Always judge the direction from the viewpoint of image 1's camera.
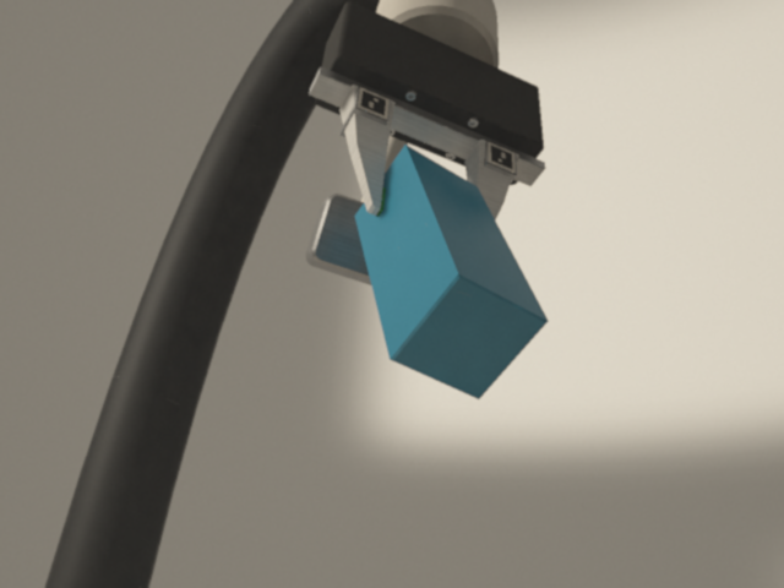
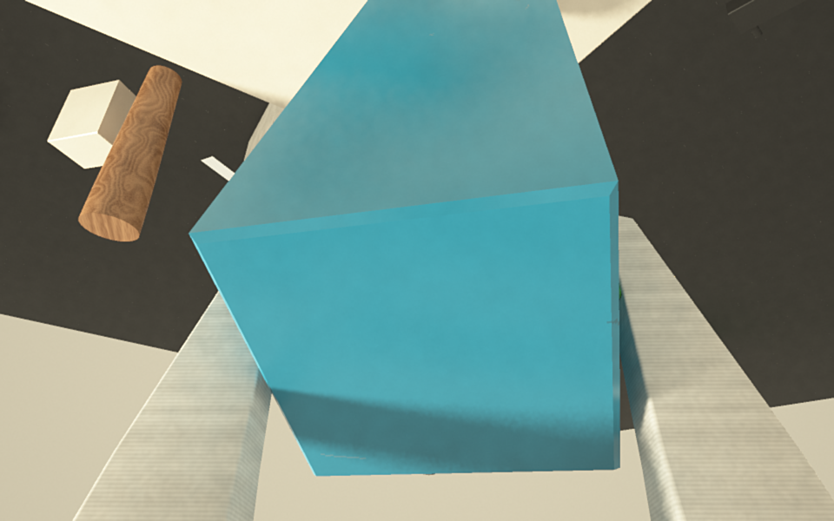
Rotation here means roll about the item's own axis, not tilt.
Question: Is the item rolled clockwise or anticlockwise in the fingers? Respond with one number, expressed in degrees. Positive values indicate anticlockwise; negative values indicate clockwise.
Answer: -9

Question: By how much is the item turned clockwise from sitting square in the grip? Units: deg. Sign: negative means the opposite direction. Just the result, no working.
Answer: 9
